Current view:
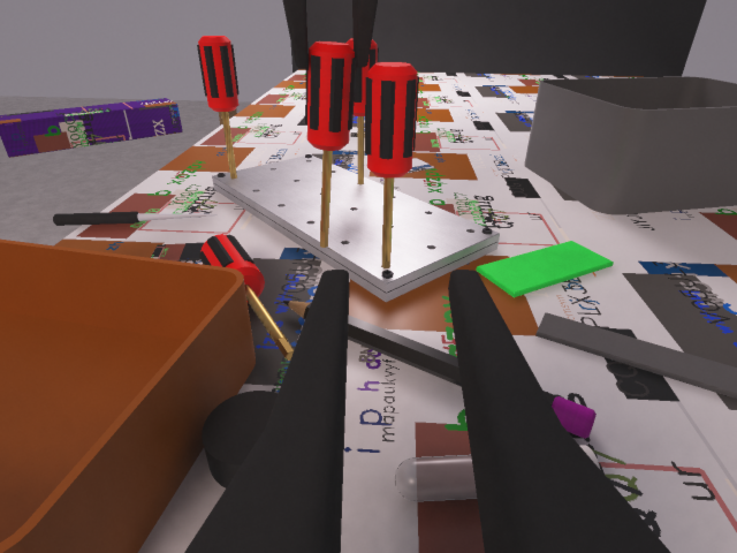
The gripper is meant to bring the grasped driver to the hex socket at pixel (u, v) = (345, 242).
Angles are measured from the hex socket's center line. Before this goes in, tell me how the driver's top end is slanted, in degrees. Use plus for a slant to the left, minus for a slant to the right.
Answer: -4°
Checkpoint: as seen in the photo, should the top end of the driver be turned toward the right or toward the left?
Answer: left
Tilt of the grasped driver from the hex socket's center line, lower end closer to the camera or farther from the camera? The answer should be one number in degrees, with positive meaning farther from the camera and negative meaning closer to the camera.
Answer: 0
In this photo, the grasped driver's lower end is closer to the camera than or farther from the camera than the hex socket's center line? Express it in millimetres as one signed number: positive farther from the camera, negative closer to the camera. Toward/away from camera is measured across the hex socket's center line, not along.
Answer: -5
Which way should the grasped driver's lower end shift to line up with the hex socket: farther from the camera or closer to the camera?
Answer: farther
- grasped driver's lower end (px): (323, 246)
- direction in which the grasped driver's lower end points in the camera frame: [-0.08, 0.86, 0.51]
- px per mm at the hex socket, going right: 1.7
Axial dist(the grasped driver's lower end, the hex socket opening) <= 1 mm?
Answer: yes
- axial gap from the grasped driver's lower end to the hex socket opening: 0 mm
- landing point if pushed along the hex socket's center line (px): (323, 246)
